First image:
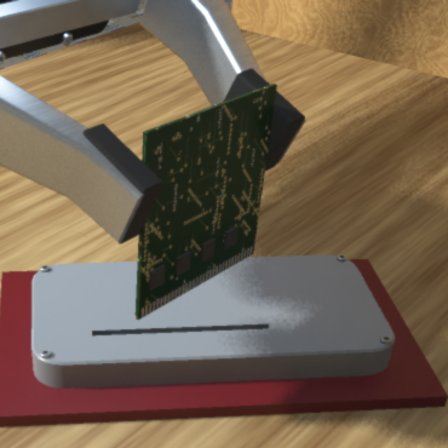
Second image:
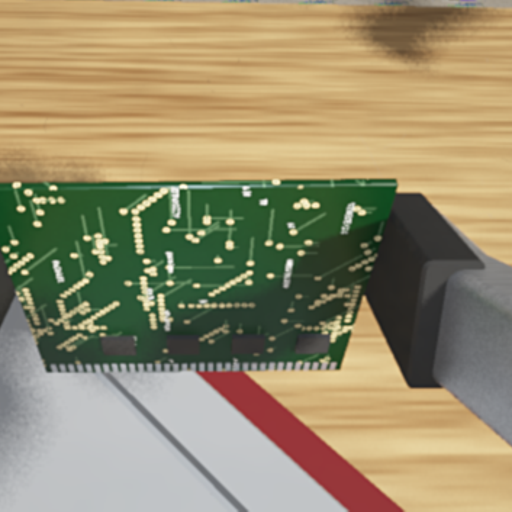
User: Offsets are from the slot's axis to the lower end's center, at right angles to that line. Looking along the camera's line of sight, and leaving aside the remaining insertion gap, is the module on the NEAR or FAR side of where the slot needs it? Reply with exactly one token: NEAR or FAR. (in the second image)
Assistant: FAR

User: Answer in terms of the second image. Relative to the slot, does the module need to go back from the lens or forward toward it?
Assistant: Forward toward the lens, 9 mm.

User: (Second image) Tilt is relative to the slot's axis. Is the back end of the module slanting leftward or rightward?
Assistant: It slants leftward.

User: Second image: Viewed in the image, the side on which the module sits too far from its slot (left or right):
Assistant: Right

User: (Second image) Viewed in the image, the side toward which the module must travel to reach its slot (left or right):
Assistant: Left

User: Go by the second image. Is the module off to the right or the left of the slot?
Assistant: It's off to the right.

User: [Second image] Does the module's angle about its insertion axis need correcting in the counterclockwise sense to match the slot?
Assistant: No.

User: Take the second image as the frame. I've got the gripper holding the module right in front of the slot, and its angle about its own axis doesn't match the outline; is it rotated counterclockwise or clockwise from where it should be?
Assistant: It's rotated 44° counterclockwise from where it should be.
